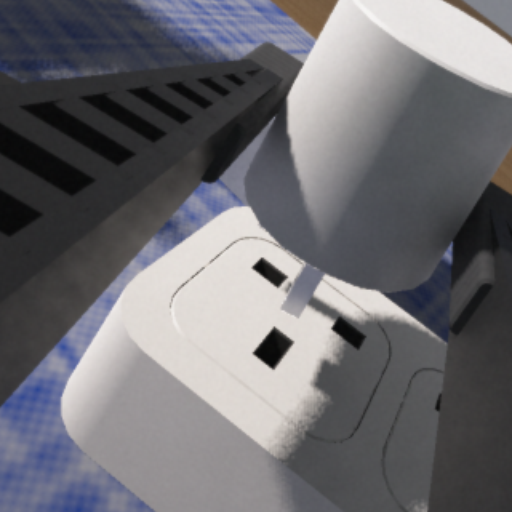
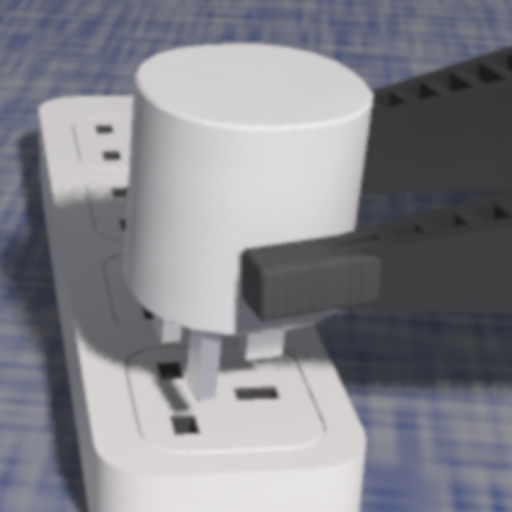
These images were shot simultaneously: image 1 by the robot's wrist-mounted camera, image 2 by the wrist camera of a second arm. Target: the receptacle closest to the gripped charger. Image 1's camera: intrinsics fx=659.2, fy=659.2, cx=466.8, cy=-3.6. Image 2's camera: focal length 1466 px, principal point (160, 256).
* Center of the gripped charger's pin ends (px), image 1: (304, 279)
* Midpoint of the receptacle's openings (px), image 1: (290, 326)
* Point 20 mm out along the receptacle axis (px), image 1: (340, 252)
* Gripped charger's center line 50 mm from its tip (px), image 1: (421, 78)
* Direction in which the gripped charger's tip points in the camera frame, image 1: [-0.50, 0.85, 0.17]
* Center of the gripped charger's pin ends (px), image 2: (226, 358)
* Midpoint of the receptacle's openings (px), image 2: (221, 394)
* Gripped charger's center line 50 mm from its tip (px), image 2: (248, 136)
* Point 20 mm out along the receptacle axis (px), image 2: (225, 310)
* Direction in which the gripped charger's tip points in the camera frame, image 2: [-0.06, 0.88, 0.47]
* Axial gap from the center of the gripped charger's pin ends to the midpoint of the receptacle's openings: 10.5 mm
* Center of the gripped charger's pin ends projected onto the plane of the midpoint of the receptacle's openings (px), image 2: (224, 402)
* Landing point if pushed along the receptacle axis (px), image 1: (278, 317)
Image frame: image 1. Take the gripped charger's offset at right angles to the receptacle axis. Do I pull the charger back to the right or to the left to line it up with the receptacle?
right
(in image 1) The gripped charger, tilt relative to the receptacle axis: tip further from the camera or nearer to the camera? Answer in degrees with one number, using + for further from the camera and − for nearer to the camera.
+1
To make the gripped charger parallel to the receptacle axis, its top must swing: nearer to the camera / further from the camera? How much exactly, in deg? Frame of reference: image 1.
Further, 1 degree
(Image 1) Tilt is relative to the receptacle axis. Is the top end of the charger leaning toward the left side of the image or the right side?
Left side
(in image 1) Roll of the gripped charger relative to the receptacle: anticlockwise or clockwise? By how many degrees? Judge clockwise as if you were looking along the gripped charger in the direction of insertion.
Anticlockwise, 10 degrees
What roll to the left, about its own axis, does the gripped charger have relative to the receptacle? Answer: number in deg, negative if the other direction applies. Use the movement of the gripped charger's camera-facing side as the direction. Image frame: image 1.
-10
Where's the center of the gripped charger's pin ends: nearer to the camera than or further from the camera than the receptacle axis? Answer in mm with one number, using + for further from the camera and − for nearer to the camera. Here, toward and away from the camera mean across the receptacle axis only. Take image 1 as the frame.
+0.2
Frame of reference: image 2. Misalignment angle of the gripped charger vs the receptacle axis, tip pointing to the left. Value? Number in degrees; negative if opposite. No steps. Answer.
+2
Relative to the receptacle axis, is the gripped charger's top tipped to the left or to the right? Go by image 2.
Right
